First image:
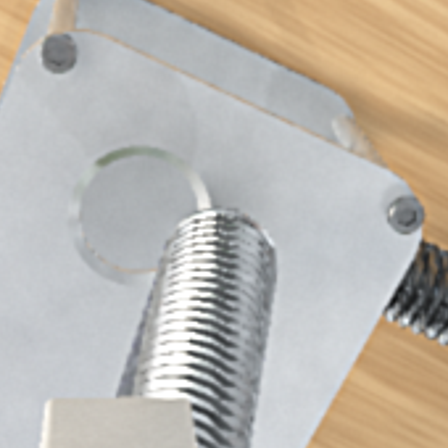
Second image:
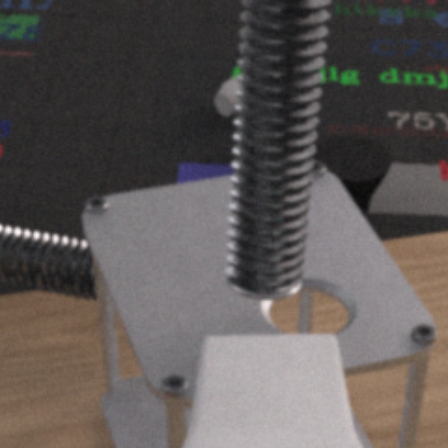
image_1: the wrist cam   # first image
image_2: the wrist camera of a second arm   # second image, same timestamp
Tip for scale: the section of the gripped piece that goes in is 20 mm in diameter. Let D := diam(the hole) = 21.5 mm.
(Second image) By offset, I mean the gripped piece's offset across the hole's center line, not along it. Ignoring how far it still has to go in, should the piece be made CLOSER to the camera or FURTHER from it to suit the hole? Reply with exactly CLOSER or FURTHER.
FURTHER
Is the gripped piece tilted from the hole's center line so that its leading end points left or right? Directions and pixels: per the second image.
left
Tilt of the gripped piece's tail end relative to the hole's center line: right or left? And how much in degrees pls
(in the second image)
2.4° right
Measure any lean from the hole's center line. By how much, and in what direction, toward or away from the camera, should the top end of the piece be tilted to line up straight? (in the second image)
11.2° toward the camera
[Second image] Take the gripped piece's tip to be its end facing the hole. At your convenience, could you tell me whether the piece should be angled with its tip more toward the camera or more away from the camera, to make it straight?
Away
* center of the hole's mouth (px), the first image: (139, 218)
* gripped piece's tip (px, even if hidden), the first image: (220, 259)
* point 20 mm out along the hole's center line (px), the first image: (142, 252)
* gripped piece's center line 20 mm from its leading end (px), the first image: (208, 311)
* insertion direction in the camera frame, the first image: [-0.02, -0.47, 0.88]
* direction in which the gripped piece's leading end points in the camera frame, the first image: [0.15, -0.56, 0.82]
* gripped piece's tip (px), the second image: (263, 284)
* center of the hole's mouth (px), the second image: (309, 307)
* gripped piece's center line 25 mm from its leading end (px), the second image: (270, 190)
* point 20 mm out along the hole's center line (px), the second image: (313, 244)
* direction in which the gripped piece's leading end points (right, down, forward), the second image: [-0.08, 0.80, 0.59]
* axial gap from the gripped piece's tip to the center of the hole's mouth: 12.4 mm
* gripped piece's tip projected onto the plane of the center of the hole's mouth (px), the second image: (262, 322)
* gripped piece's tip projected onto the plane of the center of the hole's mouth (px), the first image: (215, 238)
